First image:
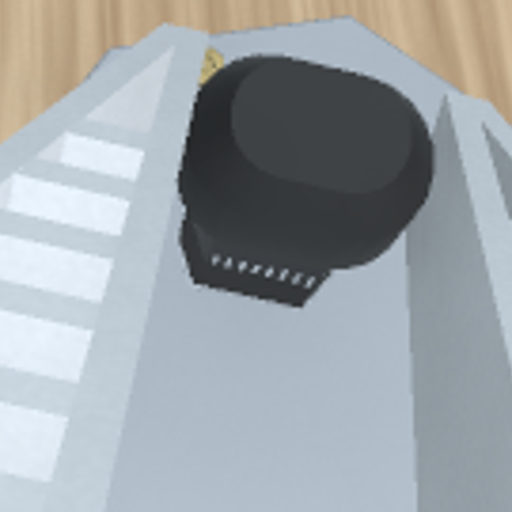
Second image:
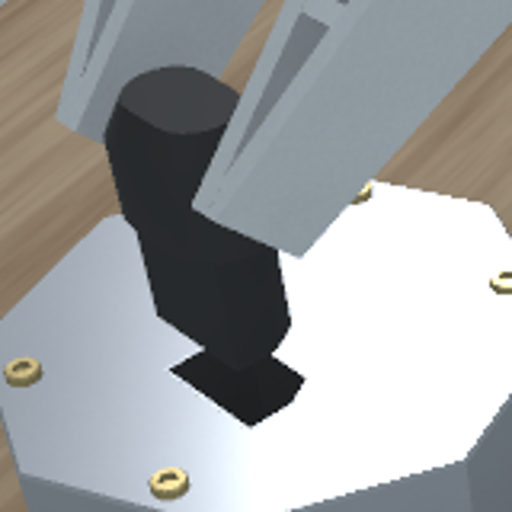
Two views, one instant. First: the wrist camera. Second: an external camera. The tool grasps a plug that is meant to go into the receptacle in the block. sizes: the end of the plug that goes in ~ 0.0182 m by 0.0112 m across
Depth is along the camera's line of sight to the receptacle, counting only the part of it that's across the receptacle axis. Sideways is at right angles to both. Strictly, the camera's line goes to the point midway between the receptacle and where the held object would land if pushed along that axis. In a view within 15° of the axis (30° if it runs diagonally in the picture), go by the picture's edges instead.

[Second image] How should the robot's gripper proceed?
It's lined up and straight, so guide it straight in.
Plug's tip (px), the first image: x=269, y=226
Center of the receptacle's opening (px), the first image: x=257, y=246
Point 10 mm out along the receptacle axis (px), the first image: x=268, y=223
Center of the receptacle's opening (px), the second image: x=243, y=378
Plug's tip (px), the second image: x=230, y=326
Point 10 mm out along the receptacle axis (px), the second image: x=230, y=320
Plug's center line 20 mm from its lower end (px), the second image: x=203, y=202
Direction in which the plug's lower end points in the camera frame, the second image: [0.03, 0.74, 0.67]
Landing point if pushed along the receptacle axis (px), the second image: x=241, y=377
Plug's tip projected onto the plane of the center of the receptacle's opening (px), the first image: x=259, y=246
